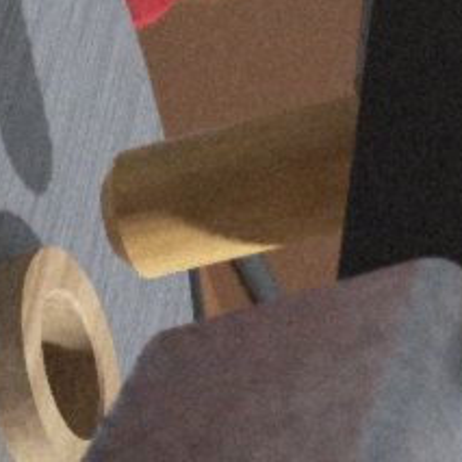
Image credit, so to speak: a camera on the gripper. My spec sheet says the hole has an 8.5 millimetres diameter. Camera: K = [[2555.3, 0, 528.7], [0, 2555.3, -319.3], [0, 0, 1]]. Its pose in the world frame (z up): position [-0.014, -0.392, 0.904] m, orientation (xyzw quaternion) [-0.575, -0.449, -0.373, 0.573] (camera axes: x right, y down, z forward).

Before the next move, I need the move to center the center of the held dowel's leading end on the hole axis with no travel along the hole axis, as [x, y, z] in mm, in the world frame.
[7.0, -7.6, -0.9]
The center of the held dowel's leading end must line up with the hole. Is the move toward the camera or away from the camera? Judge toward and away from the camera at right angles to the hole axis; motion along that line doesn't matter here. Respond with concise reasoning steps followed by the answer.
Tip at (116,218), hole at (73,363)
Gap along the axis ≈ 2.1 mm
Pushed straight in, it lands at (85,226)
Its miss has a component of 41.5 px away from the camera
Scale that way ≈ 6.05 px/mm
Offset = 41.5 / 6.05 = 6.9 mm
=> Toward
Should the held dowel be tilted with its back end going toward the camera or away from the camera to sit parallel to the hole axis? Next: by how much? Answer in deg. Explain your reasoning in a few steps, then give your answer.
Tip at (116,218)
10 mm back along its center line: (267,181)
If it were straight, that would be at (264,177)
The difference has a component of 1.7 px away from the camera
At about 4.69 px/mm, that's 1.7 / 4.69 = 0.4 mm
Its back end leans asin(0.4 / 10) = 2° that way, so its tip points toward the camera
=> Toward, 2°
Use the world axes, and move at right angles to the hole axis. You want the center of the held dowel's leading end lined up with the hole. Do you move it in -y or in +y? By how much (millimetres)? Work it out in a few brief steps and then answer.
Move down in the image ≈ 7.8 mm, along [0.99, -0.10, -0.05]
Move away from the camera ≈ -6.9 mm, along [0.10, 0.99, 0.07]
y: 7.8 × -0.1 + -6.9 × 0.99 = -7.6 mm
=> -y, 7.6 mm
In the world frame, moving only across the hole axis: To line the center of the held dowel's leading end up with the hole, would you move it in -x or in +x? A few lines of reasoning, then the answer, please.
Move down in the image ≈ 7.8 mm, along [0.99, -0.10, -0.05]
Move away from the camera ≈ -6.9 mm, along [0.10, 0.99, 0.07]
x: 7.8 × 0.99 + -6.9 × 0.1 = 7.0 mm
=> +x
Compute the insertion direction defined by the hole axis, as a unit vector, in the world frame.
[-0.04, 0.07, -1.00]
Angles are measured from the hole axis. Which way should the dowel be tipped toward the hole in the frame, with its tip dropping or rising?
dropping
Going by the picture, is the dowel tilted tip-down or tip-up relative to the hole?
tip-up
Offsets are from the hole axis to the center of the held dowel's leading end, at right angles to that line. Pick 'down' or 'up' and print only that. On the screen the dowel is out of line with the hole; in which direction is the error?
up
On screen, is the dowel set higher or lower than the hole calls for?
higher
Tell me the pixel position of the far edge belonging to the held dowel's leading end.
(129,215)
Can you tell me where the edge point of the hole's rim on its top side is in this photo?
(57,292)
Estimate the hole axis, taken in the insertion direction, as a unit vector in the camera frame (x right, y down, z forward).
[-0.95, 0.29, 0.14]
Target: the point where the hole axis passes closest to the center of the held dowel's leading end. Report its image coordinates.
(106,354)
